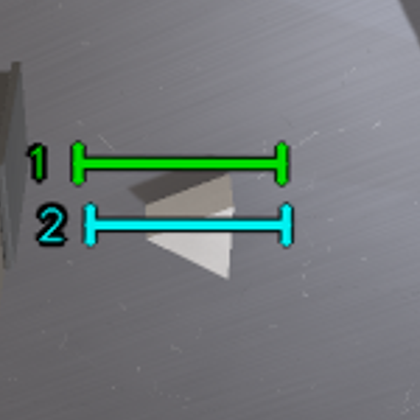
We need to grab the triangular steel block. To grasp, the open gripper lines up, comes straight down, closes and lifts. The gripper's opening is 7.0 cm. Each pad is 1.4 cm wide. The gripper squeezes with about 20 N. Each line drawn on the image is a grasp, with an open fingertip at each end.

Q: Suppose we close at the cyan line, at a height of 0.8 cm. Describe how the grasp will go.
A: It's held firmly, and lifts cleanly.
